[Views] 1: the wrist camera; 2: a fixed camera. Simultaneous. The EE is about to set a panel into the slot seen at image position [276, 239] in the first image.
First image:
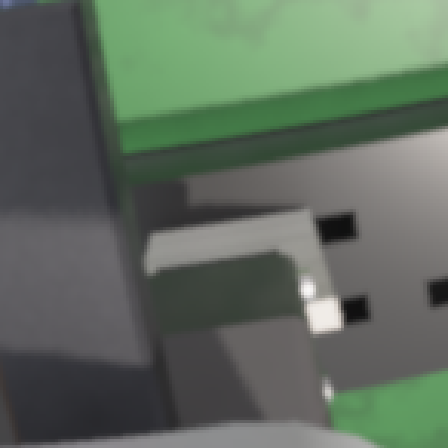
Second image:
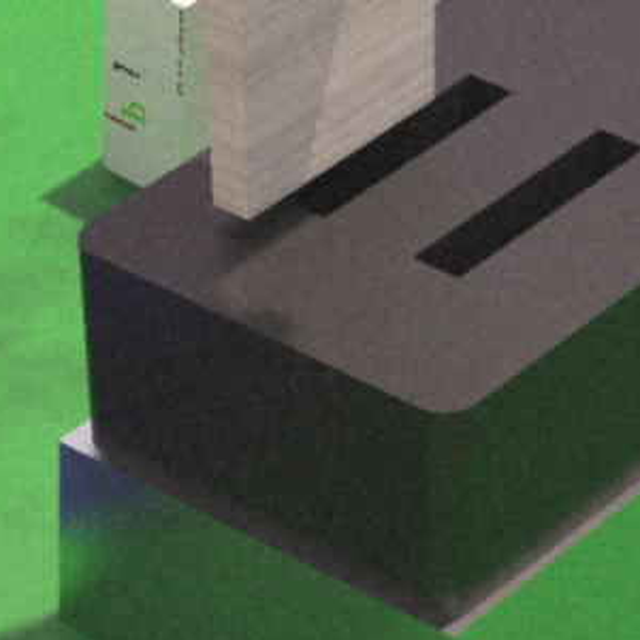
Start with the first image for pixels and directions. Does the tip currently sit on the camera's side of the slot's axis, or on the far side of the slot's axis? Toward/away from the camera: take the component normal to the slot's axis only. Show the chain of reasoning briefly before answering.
The first image: tip at [232, 233], slot at [276, 239]
The second image: tip at [326, 151], slot at [398, 144]
Let g be the gap along the axis, d the offset away from the first image's camera, and s the offset to the right in the first image
s ≈ -10.3 mm
In the first image it looks -3.0 mm out along the axis: 0.31 g + 0.95 d + 0.07 s = -3.0
In the second image it looks -0.8 mm out along the axis: 0.85 g - 0.38 d + 0.38 s = -0.8
Solving: g = 2.3 mm, d = -3.1 mm
=> Camera's side

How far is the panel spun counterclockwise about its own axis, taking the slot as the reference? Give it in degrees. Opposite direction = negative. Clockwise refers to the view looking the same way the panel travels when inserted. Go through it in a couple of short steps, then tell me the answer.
Across its tip, its midline runs from [154, 245] to [310, 219]
Matched to the slot, that would run from [154, 245] to [310, 219]
So it's rolled about 0°
=> 0

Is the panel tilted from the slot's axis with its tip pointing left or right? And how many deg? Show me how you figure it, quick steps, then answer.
Tip at [232, 233]
10 mm back along its center line: [232, 246]
If it were straight, that would be at [232, 246]
The difference has a component of 0.0 px left
At about 4.4 px/mm, that's 0.0 / 4.4 = 0.0 mm
Its back end leans asin(0.0 / 10) = 0° that way
=> 0 degrees

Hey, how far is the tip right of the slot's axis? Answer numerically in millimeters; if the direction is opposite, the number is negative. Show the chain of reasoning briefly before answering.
Tip at [232, 233], slot at [276, 239]
Gap along the axis ≈ 2.2 mm
Pushed straight in, it lands at [232, 230]
Its miss has a component of 43.1 px left
Scale that way ≈ 4.18 px/mm
Offset = 43.1 / 4.18 = 10.3 mm
=> -10.3
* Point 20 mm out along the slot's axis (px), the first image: [280, 266]
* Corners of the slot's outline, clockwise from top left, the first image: [192, 238], [354, 209], [359, 239], [198, 267]
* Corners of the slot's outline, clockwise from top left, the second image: [279, 198], [469, 73], [514, 92], [324, 218]
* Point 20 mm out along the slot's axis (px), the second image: [396, 12]
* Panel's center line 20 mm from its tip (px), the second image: [322, 18]
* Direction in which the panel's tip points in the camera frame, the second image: [-0.01, 0.78, 0.62]
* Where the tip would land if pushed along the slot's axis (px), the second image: [326, 165]

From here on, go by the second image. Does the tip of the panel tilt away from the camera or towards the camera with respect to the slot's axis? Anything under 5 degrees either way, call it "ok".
ok
